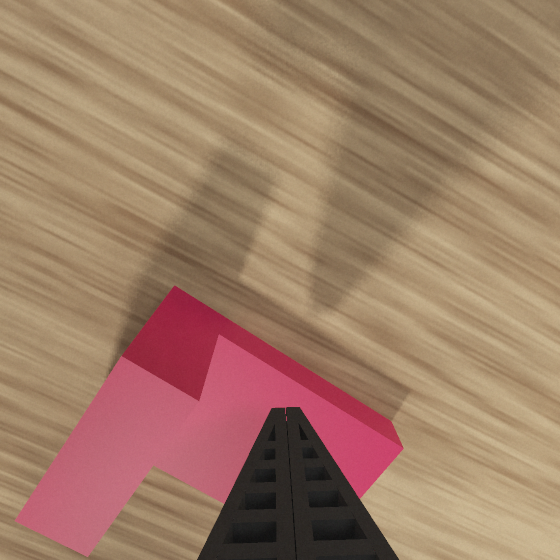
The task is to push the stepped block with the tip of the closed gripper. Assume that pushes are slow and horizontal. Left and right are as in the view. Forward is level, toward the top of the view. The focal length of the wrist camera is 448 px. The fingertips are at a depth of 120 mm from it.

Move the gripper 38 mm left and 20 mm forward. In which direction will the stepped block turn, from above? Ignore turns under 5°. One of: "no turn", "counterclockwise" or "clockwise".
counterclockwise
